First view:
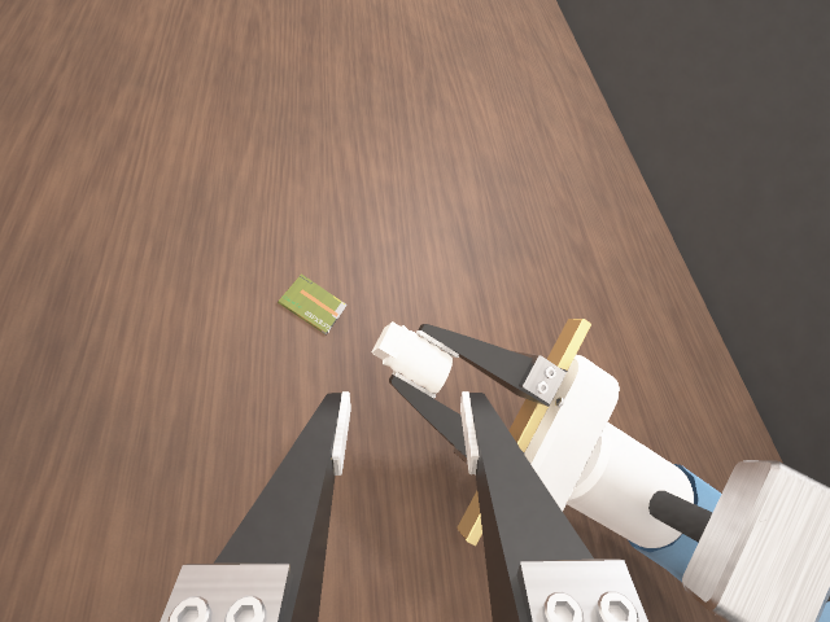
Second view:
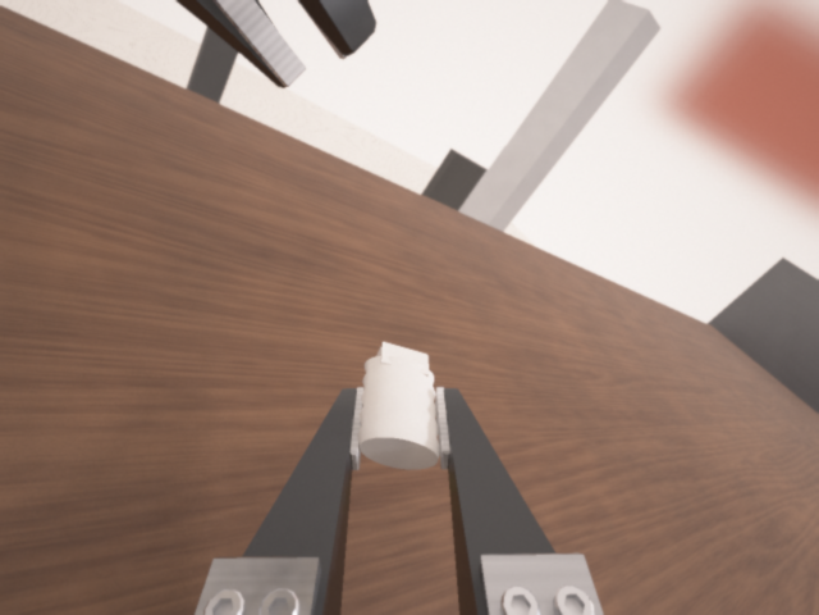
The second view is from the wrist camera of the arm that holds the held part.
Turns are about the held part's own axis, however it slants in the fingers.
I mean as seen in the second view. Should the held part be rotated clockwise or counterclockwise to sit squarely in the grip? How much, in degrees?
20° counterclockwise
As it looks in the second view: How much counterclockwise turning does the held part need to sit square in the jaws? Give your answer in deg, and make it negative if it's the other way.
+20
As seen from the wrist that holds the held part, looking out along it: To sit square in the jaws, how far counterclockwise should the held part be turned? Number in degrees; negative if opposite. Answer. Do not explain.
+20
